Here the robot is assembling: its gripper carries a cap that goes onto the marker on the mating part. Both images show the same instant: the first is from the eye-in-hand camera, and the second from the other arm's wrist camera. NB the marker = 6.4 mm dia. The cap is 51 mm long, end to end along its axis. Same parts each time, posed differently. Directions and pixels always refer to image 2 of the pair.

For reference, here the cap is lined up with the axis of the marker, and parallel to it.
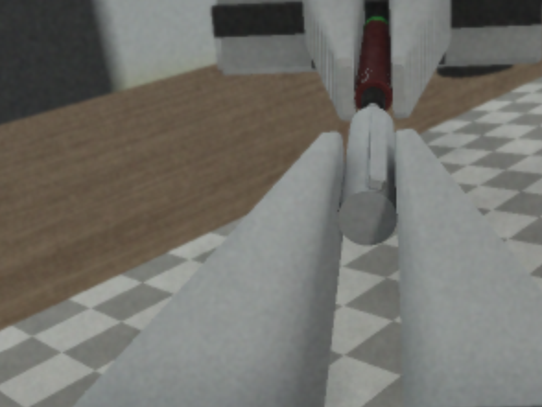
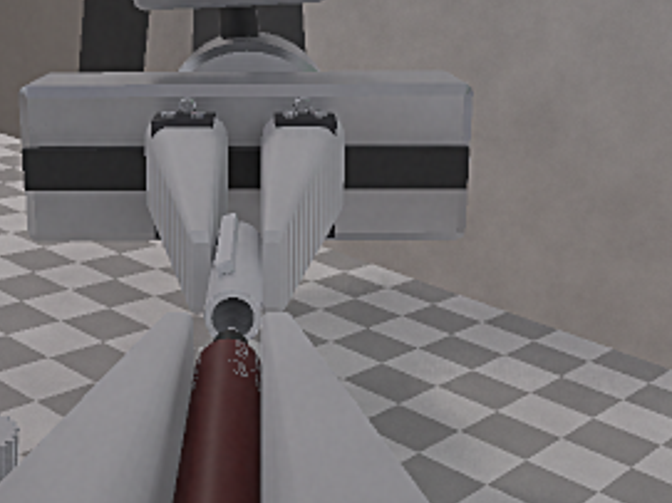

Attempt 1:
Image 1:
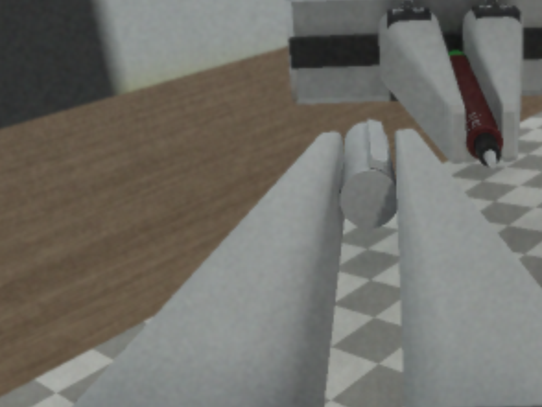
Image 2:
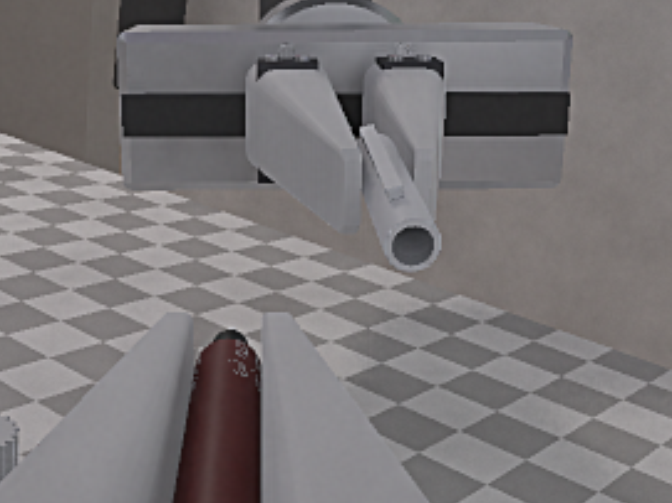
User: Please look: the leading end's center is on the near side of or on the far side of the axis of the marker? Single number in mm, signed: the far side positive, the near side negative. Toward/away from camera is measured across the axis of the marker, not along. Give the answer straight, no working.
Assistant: -5

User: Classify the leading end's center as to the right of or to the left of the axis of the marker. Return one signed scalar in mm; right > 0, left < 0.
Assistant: 32

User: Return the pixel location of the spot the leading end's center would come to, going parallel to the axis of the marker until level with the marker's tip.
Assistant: [423, 266]
